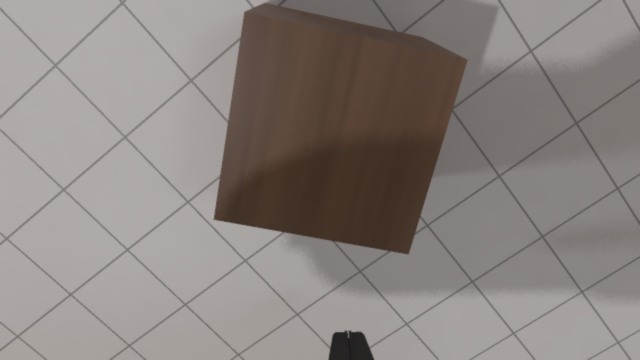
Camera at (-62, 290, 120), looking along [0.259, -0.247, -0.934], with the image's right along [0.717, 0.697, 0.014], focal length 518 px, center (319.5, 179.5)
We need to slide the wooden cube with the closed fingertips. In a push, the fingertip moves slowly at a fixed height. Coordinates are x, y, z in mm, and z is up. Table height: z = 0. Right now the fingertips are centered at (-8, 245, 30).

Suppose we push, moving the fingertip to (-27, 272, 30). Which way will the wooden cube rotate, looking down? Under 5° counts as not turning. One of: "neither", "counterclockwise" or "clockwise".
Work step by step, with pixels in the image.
The push goes from (347, 338) to (378, 194).
In the image, it goes mostly up.
The center of mass is at (330, 117). Projected to the push's height, it's at (332, 134).
The push's line passes right of the center of mass.
Pushing up, right of the center of mass, turns it counterclockwise.
Answer: counterclockwise
